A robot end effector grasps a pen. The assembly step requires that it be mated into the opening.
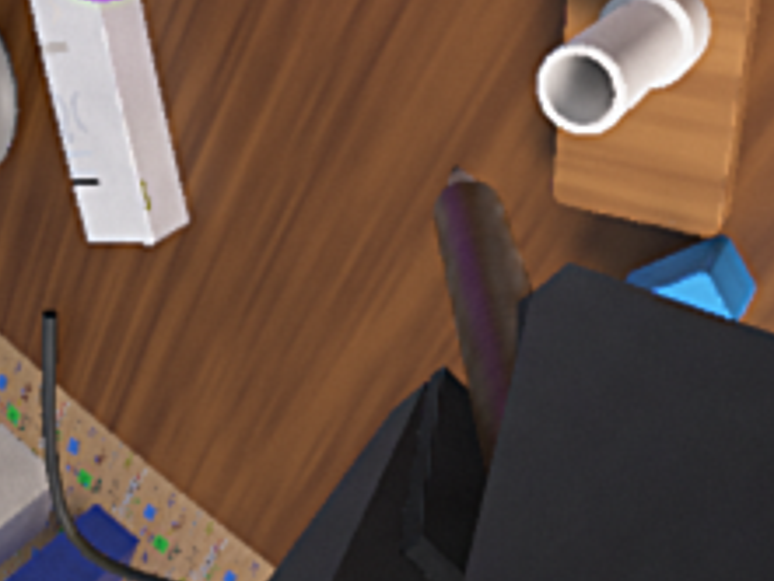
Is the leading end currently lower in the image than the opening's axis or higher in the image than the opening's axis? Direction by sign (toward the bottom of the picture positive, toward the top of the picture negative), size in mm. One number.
11
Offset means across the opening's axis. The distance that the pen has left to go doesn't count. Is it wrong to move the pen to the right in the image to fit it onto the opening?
No
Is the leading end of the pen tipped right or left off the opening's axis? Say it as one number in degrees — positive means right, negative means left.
-31
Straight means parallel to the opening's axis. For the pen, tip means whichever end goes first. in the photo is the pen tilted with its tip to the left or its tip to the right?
left
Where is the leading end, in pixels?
(456, 169)
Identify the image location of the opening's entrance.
(579, 89)
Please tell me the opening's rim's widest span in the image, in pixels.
75 px
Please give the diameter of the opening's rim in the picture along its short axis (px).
68 px
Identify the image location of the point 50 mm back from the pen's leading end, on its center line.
(496, 313)
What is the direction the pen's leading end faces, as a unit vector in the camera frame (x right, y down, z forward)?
[-0.14, -0.40, 0.91]
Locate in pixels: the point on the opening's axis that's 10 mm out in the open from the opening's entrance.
(557, 107)
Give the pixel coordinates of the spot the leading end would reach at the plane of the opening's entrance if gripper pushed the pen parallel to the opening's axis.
(492, 141)
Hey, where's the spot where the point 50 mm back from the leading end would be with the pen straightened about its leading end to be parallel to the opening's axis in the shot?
(283, 304)
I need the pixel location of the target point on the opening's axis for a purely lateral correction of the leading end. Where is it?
(548, 115)
